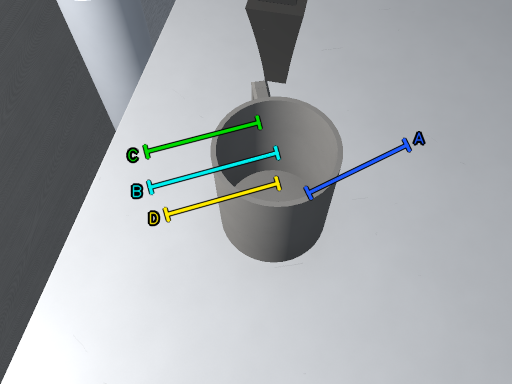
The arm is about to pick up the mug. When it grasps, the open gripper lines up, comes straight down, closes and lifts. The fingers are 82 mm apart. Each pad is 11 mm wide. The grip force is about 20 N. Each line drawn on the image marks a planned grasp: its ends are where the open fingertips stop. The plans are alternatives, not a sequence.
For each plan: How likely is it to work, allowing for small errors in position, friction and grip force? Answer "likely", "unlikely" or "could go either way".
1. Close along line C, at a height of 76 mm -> unlikely
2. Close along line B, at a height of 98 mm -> unlikely
